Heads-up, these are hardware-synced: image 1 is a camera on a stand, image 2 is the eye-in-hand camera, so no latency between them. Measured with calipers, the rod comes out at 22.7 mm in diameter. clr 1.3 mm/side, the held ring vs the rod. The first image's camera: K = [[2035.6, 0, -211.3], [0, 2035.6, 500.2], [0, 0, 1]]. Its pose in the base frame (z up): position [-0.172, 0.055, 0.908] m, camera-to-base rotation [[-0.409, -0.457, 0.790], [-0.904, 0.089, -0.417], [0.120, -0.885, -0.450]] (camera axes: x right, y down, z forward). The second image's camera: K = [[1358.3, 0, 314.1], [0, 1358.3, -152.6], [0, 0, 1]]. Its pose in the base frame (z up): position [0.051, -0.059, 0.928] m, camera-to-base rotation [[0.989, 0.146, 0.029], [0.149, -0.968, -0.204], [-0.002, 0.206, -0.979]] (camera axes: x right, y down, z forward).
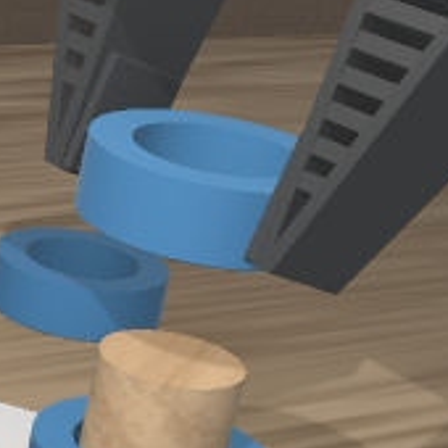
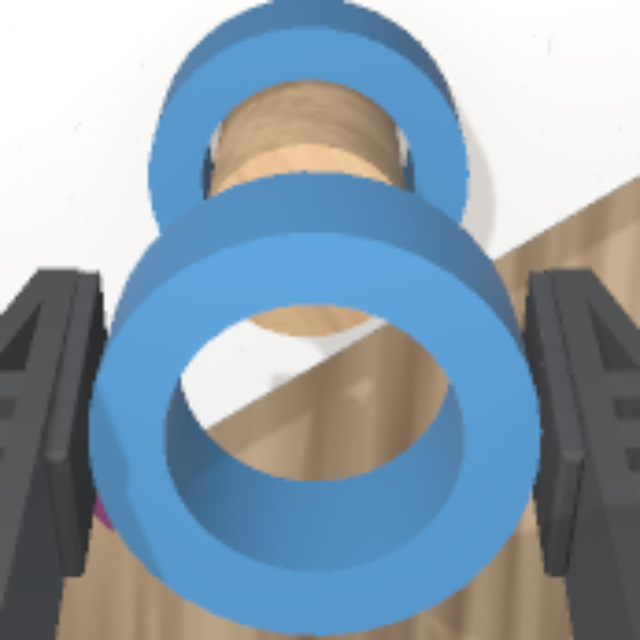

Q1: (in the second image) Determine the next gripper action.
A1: It's lined up and straight, so push it straight on.
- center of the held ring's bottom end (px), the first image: (200, 224)
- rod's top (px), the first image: (172, 358)
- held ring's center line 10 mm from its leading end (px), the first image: (214, 160)
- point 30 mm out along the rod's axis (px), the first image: (214, 171)
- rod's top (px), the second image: (307, 242)
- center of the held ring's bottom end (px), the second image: (315, 360)
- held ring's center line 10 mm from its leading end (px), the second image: (314, 428)
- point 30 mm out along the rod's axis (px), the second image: (305, 412)
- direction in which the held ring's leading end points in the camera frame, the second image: [0.01, -0.21, 0.98]
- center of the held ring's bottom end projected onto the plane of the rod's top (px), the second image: (315, 246)
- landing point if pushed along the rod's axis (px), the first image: (171, 356)

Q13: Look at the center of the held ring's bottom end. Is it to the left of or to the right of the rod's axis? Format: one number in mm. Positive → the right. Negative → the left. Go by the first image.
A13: -0.3

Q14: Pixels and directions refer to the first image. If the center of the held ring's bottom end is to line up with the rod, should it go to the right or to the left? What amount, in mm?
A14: 0.3 mm right
